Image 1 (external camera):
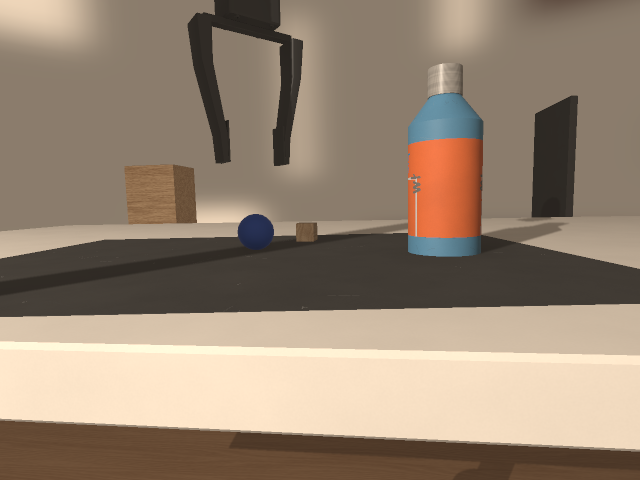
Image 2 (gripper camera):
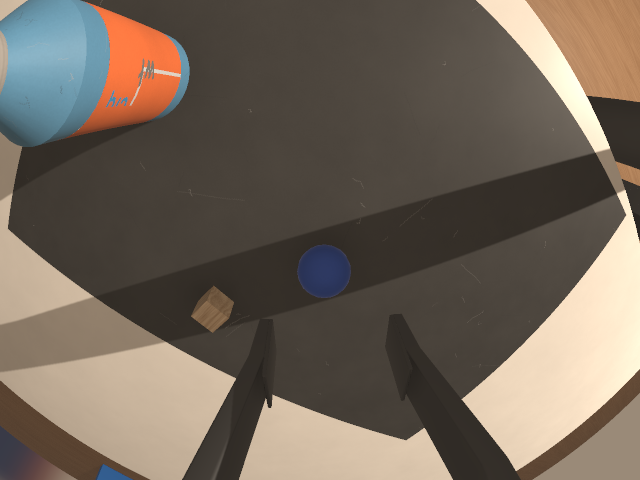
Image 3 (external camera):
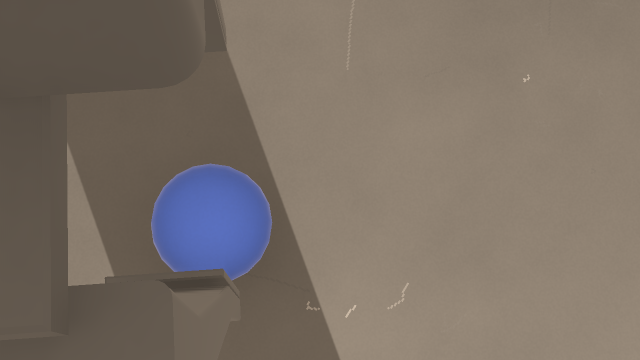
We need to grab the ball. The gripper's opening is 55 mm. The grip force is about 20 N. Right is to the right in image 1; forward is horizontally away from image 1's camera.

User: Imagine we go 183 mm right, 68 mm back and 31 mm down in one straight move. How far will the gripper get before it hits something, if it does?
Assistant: About 115 mm
